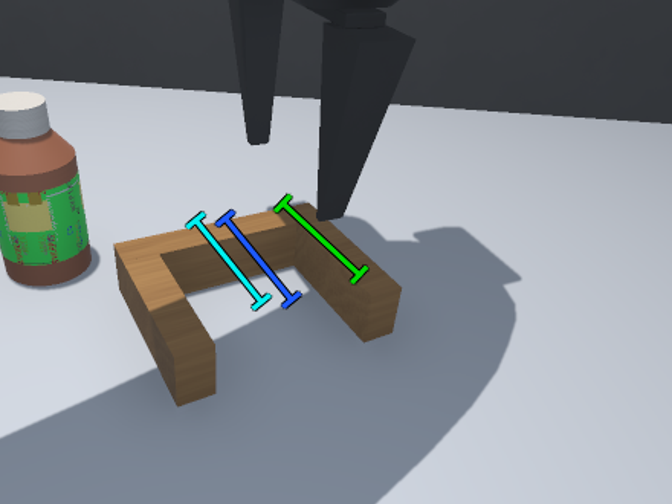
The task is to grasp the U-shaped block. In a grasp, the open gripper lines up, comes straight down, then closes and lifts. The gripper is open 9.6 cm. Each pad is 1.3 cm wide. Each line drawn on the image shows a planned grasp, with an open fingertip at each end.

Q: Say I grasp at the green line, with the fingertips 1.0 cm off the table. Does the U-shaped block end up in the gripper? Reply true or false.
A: false
